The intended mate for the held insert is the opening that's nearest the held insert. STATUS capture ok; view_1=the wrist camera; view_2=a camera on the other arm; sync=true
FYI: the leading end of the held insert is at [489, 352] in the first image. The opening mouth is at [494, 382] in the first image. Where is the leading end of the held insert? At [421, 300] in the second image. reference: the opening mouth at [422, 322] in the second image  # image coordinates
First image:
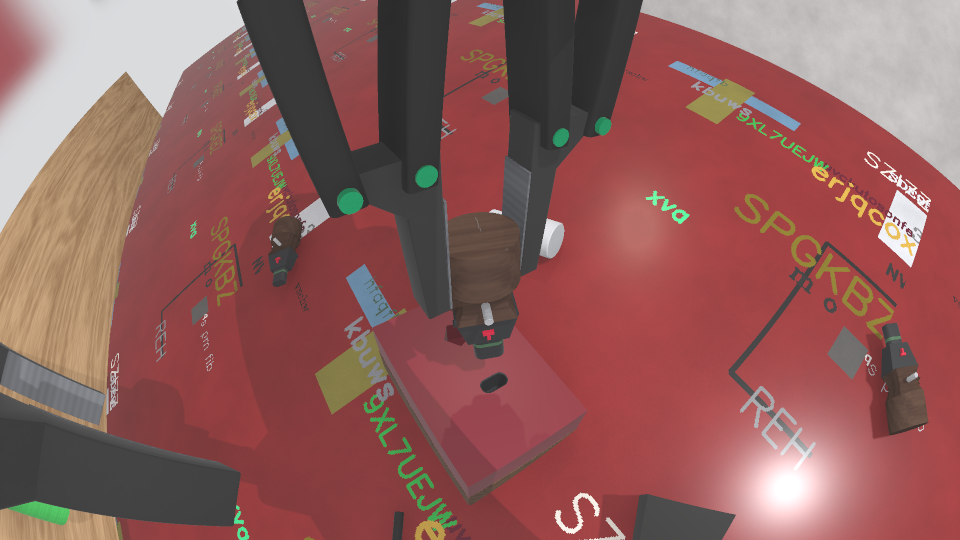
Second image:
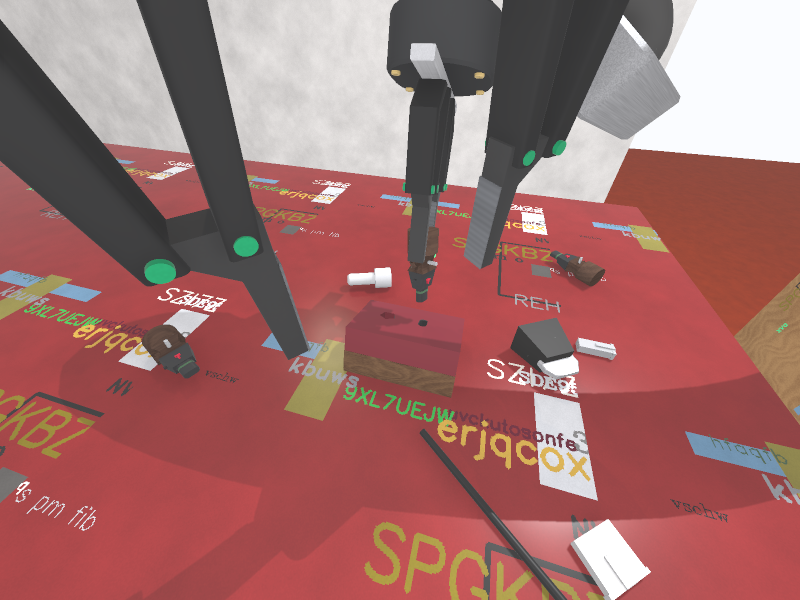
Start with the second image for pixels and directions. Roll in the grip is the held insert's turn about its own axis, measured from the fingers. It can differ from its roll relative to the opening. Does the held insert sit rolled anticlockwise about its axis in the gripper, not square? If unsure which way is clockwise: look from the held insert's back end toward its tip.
no
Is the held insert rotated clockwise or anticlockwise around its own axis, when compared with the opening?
clockwise
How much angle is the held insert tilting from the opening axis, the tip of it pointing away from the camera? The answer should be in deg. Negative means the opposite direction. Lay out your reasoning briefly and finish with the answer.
If it were straight, the held insert would be seen about 68° from end-on
It's seen about 65° from end-on
Its back end leans 68 - 65 = 3° nearer to the camera, so its tip points further from the camera
So: 3
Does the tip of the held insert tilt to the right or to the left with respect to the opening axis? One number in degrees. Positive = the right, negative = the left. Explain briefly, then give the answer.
Tip at [421, 300]
20 mm back along its center line: [422, 274]
If it were straight, that would be at [425, 274]
The difference has a component of 3.1 px to the left
At about 1.42 px/mm, that's 3.1 / 1.42 = 2.2 mm
Its back end leans asin(2.2 / 20) = 6° that way, so its tip points to the right
So: 6
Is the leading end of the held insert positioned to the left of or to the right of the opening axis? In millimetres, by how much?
left, 3.3 mm
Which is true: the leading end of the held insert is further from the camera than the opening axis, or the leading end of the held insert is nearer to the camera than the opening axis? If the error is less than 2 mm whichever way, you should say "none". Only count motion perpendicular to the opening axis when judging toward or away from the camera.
none
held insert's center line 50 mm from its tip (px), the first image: [476, 239]
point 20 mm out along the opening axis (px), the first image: [496, 355]
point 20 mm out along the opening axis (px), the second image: [426, 298]
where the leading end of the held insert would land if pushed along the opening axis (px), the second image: [418, 322]
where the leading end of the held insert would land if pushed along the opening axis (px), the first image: [487, 377]
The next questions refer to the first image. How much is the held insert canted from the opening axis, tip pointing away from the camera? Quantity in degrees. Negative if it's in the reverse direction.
-3
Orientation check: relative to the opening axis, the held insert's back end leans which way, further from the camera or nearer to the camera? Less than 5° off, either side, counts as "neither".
neither
